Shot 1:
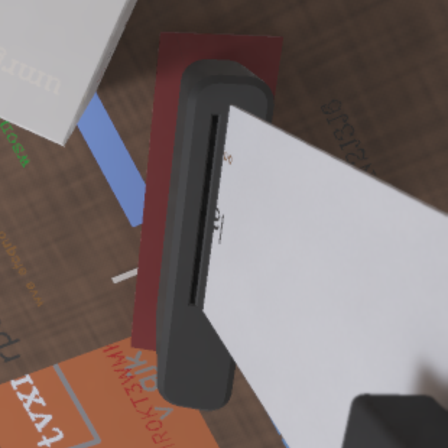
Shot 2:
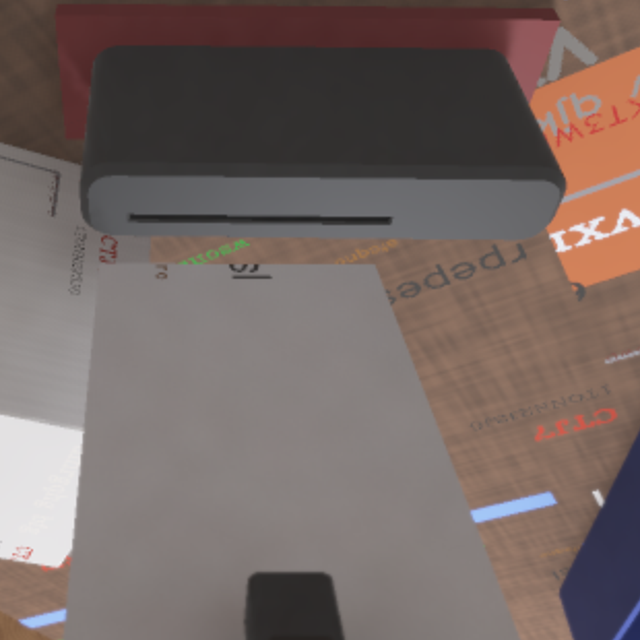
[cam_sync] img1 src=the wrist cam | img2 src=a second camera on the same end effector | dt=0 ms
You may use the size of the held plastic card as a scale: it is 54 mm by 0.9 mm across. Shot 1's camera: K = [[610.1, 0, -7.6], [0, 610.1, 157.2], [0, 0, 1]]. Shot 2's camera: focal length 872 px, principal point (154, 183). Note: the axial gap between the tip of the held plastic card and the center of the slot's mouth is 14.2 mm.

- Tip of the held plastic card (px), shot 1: (217, 212)
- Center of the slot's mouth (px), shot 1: (203, 214)
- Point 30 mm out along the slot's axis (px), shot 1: (214, 258)
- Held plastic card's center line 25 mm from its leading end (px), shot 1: (259, 256)
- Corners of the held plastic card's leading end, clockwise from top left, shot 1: (229, 110), (233, 110), (207, 305), (203, 305)
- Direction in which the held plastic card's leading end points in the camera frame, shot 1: [0.01, -0.27, 0.96]
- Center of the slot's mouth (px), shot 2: (259, 219)
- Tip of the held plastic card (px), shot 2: (237, 265)
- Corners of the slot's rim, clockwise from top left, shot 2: (133, 215), (386, 218), (384, 223), (133, 220)
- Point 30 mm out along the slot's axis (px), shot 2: (271, 335)
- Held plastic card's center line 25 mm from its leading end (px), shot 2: (249, 348)
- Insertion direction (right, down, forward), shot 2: [0.01, -0.68, 0.73]
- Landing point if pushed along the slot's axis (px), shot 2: (233, 214)
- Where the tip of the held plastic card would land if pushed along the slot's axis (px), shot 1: (212, 195)

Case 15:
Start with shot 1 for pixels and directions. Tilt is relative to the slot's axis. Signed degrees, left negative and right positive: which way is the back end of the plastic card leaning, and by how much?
+12.7°

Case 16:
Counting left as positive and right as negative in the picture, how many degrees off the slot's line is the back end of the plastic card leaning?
-12.7°

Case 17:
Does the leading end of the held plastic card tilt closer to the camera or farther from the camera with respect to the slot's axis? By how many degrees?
5.4 degrees closer

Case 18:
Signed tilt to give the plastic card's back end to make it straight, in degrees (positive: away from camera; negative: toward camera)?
-5.4°

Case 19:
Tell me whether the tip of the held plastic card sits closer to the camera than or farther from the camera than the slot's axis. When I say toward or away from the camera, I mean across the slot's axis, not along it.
Closer

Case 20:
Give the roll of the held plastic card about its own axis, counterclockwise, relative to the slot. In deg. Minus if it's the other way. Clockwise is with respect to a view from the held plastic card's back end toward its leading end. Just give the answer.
0.0

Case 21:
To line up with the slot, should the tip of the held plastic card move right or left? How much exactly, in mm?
3 mm left

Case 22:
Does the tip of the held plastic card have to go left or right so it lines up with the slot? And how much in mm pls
3 mm left
